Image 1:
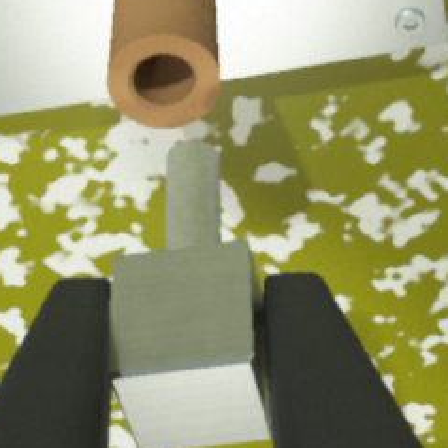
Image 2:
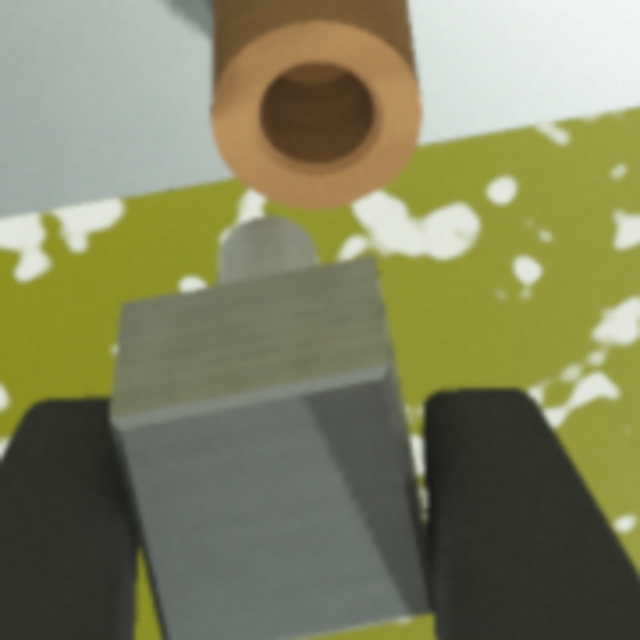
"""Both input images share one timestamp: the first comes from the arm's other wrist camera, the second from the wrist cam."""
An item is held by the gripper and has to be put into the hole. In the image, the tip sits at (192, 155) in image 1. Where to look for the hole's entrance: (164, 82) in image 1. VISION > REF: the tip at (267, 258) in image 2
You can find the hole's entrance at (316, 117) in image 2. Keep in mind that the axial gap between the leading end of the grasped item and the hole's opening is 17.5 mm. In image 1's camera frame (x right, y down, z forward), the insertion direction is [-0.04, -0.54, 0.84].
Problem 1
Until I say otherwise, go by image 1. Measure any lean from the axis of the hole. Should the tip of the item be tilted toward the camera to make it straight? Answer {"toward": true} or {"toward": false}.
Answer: {"toward": false}
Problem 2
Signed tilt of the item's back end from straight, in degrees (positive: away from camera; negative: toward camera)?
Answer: +8.7°
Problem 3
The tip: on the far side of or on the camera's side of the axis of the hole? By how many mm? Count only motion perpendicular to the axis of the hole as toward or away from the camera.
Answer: 1 mm to the camera's side
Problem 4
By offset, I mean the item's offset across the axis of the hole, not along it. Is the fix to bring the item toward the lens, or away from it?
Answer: Away from the lens, 1 mm.
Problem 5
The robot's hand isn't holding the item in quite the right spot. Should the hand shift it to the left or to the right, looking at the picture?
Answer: It should shift it to the left.
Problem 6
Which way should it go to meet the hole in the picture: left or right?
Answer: Left
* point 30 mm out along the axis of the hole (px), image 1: (161, 230)
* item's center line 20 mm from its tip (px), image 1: (193, 284)
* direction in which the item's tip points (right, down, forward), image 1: [-0.03, -0.66, 0.75]
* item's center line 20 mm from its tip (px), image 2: (272, 388)
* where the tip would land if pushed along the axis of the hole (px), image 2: (265, 133)
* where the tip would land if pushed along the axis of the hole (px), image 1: (191, 74)
